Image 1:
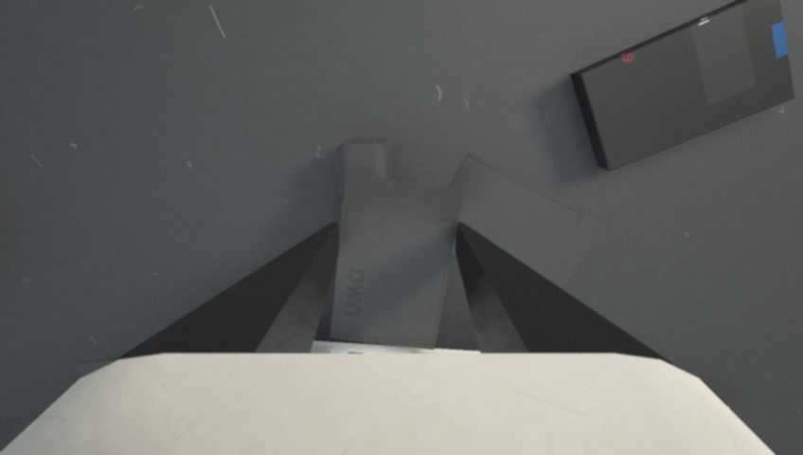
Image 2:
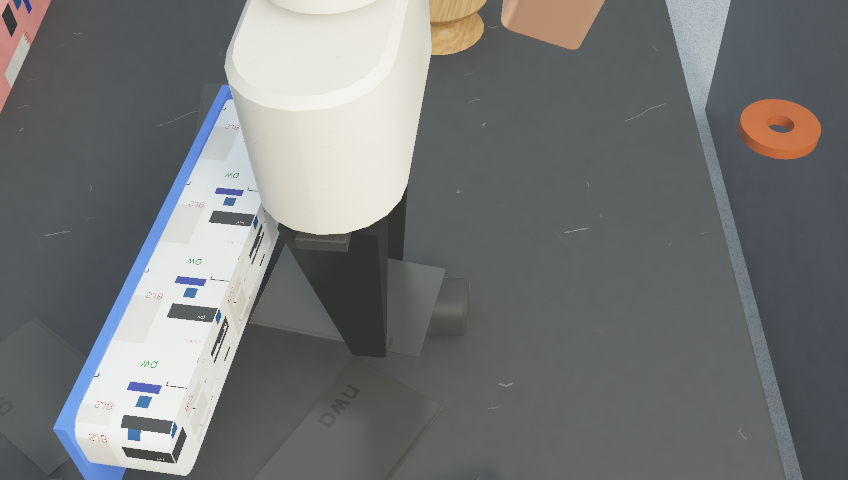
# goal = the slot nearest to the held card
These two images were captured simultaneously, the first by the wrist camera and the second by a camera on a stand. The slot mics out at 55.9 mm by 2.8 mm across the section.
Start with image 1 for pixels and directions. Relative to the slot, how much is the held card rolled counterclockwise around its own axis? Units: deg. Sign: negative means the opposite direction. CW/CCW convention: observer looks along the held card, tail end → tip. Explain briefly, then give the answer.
Across its tip, its midline runs from (332, 338) to (431, 349)
Matched to the slot, that would run from (333, 336) to (431, 350)
So it's rolled about 2° counterclockwise
So: +2
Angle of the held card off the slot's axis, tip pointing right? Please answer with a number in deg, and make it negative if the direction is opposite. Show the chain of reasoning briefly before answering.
Tip at (382, 343)
50 mm back along its center line: (394, 254)
If it were straight, that would be at (385, 254)
The difference has a component of 9.4 px right
At about 2.08 px/mm, that's 9.4 / 2.08 = 4.5 mm
Its tail end leans asin(4.5 / 50) = 5° that way, so its tip points left
So: -5
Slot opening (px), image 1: (383, 355)
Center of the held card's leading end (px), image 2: (268, 280)
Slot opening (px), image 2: (255, 279)
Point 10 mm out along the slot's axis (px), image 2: (274, 282)
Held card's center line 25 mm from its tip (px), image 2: (315, 289)
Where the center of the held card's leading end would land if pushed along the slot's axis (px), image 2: (255, 278)
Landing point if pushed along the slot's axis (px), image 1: (381, 355)
